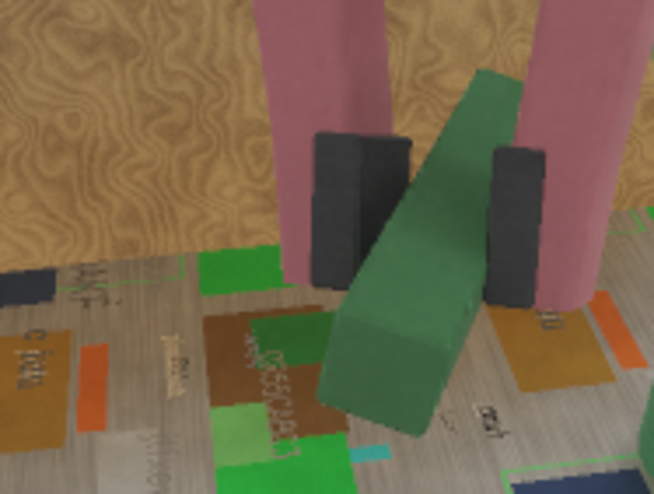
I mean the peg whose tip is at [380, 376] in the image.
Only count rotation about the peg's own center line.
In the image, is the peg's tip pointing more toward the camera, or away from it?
Toward

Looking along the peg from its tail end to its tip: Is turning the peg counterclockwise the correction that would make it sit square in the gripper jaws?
No
